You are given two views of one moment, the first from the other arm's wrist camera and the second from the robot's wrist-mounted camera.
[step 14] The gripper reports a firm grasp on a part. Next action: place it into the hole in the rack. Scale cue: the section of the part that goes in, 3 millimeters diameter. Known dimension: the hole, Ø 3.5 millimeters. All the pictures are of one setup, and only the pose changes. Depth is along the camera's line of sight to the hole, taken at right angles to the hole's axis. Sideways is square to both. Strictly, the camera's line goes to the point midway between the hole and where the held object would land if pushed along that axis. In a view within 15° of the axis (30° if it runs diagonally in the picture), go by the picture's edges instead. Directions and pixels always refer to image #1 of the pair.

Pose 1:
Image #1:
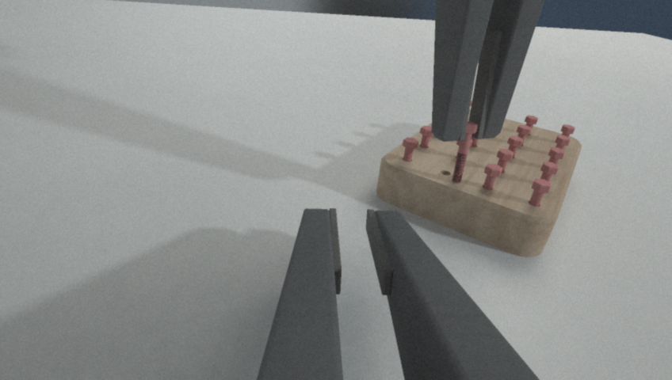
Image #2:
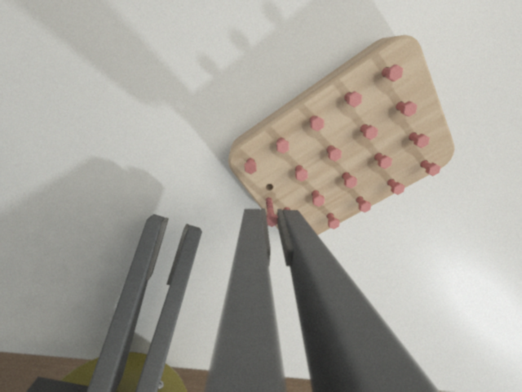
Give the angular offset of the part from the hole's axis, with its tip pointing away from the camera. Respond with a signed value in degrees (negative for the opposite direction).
-3

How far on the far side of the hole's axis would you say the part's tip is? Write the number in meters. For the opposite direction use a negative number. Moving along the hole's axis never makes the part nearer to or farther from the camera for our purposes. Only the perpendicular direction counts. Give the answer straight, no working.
-0.005

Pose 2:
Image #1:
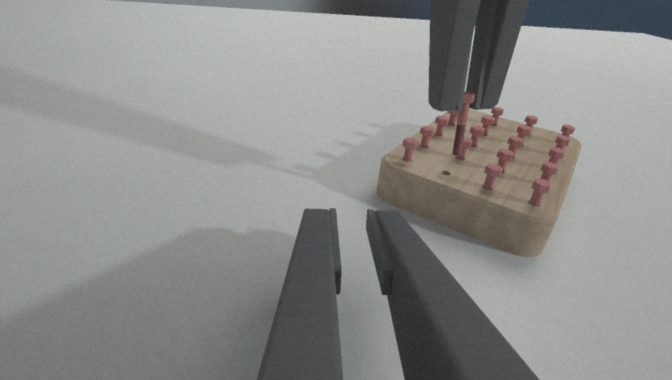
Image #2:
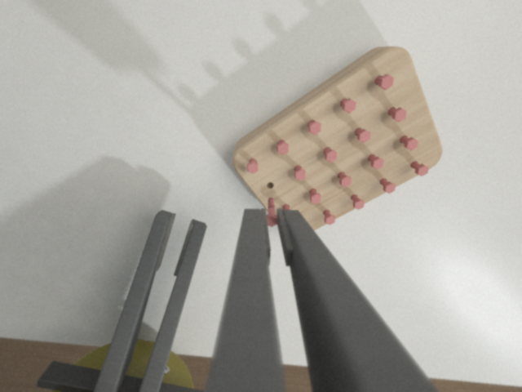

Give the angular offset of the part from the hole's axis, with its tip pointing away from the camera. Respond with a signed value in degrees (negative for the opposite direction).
-2

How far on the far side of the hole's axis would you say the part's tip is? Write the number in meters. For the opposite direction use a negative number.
-0.002

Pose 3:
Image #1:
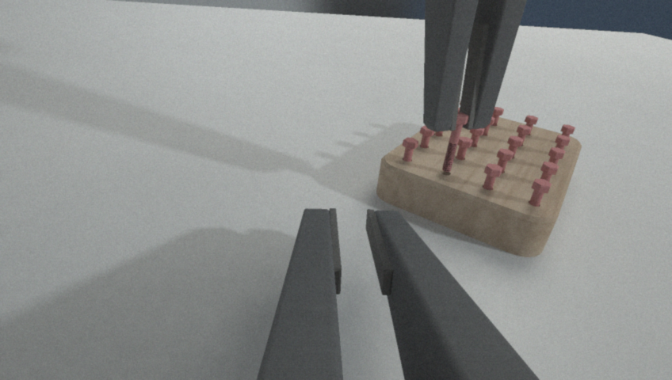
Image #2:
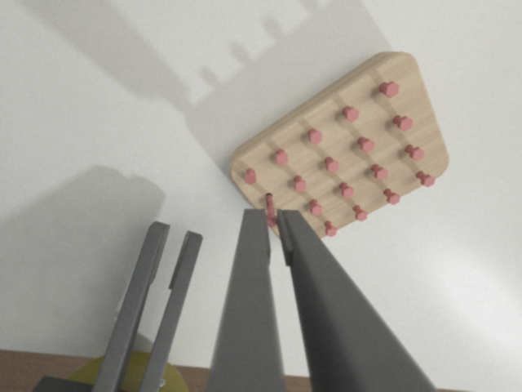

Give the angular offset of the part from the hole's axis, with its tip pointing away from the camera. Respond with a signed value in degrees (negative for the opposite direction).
0

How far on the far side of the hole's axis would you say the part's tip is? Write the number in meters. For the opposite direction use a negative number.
0.000

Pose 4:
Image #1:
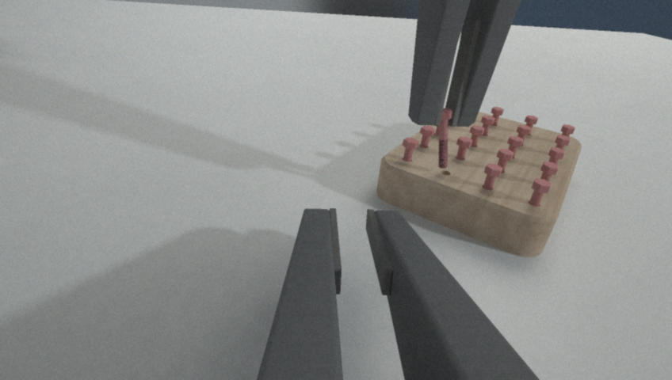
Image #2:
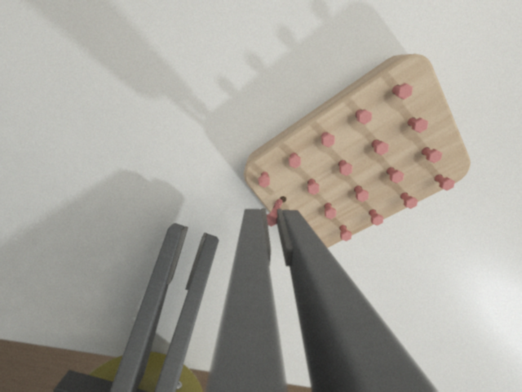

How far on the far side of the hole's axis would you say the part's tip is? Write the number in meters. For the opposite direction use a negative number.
-0.001
